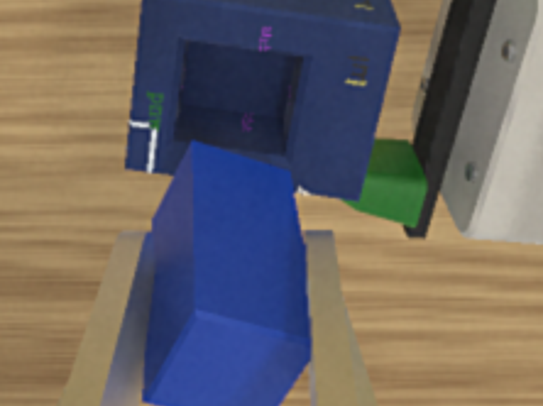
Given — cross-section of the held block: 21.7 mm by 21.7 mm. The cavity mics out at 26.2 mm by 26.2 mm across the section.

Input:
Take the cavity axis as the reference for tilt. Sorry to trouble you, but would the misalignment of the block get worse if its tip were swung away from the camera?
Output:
No

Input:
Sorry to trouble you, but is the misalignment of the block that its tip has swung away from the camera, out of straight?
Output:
No

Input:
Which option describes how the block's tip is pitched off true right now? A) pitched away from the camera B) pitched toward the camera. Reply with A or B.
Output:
B

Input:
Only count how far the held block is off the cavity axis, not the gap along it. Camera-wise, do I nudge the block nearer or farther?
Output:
nearer

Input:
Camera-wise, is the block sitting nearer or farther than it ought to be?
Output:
farther

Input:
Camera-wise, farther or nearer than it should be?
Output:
Farther

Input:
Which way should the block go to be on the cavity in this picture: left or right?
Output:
right

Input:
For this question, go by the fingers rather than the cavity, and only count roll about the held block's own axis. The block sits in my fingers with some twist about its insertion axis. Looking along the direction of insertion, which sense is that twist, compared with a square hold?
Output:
Clockwise

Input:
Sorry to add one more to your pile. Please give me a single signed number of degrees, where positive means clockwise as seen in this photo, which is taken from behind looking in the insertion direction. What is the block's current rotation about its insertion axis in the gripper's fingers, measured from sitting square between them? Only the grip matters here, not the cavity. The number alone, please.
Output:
26

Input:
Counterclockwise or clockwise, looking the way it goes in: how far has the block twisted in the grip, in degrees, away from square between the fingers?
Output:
clockwise, 26 degrees

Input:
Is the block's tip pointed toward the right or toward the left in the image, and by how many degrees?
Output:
Toward the left, 6°

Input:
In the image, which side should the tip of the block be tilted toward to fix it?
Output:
Right

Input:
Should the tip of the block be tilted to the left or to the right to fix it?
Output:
The tip should be tilted to the right.

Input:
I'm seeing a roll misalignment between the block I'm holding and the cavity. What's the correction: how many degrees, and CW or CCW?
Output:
16° CCW

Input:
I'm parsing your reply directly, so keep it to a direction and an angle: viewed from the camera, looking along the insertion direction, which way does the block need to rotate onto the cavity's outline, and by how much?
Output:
counterclockwise 16°

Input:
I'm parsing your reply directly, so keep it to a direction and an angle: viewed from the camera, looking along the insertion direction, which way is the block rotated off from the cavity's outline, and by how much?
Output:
clockwise 16°
